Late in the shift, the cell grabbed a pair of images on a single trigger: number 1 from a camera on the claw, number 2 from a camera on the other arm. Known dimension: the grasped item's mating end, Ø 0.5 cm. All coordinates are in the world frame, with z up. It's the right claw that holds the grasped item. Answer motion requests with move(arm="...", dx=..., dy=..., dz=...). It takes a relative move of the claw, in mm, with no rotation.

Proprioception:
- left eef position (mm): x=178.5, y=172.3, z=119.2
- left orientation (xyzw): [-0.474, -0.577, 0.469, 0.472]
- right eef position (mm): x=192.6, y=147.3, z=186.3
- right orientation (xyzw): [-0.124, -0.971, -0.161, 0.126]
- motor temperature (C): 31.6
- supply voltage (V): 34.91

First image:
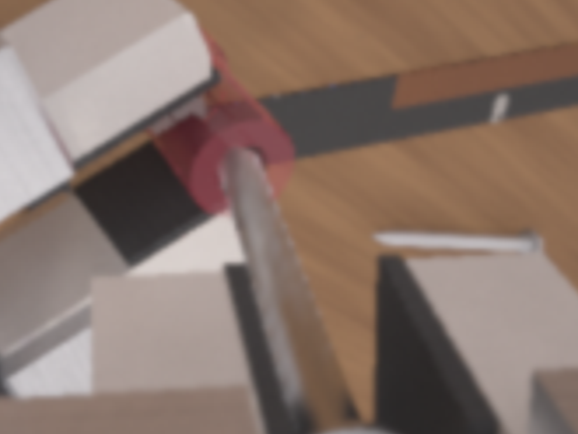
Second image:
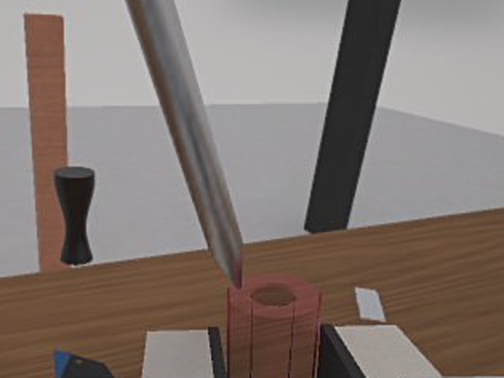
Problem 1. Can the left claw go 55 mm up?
move(arm="left", dx=0.0, dy=0.0, dz=55.0)
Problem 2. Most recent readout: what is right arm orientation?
[-0.124, -0.971, -0.161, 0.126]
